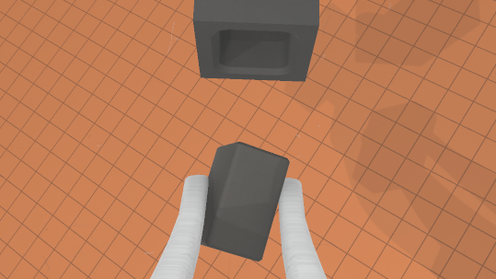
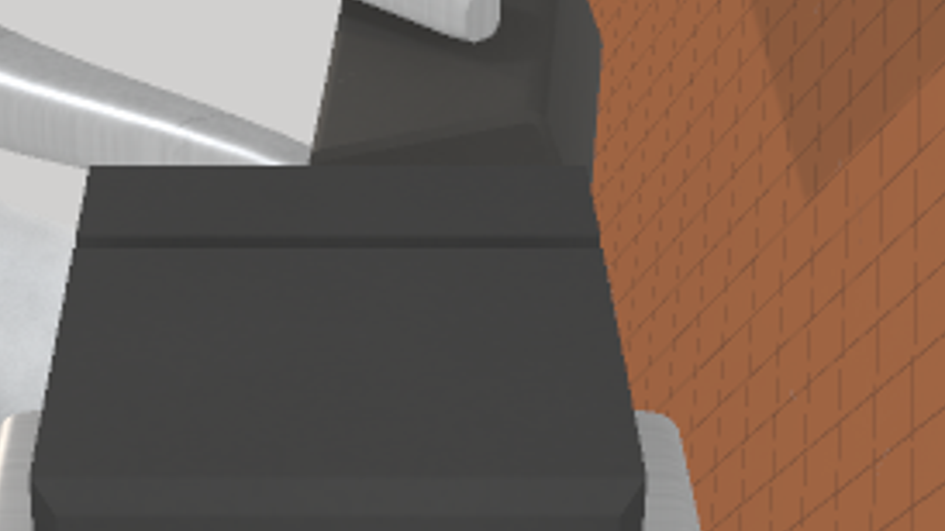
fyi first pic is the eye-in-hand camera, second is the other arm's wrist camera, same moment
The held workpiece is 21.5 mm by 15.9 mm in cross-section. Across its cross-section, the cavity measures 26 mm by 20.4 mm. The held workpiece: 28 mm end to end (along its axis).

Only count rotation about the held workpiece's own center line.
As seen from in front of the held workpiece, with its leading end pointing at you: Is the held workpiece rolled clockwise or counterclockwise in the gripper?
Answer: Counterclockwise
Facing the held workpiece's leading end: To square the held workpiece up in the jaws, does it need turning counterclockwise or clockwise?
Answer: Clockwise
